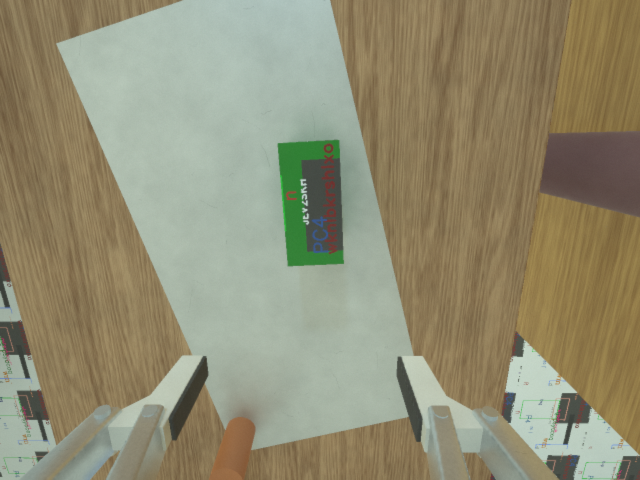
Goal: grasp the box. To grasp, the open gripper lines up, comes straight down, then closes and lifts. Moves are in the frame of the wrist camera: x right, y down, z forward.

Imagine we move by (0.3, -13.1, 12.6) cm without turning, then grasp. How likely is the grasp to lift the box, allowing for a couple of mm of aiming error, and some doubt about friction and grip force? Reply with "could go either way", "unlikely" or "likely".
could go either way

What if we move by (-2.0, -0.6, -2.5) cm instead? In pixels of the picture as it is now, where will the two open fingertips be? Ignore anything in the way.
(125, 374) and (353, 374)

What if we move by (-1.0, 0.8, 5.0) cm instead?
(219, 346) and (359, 346)

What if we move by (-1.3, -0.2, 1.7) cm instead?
(191, 347) and (360, 347)

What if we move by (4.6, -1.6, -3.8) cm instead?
(321, 357) and (581, 358)

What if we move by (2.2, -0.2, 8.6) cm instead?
(284, 314) and (401, 314)

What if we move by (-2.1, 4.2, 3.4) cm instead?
(188, 424) and (340, 425)

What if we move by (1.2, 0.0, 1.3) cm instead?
(244, 355) and (418, 355)
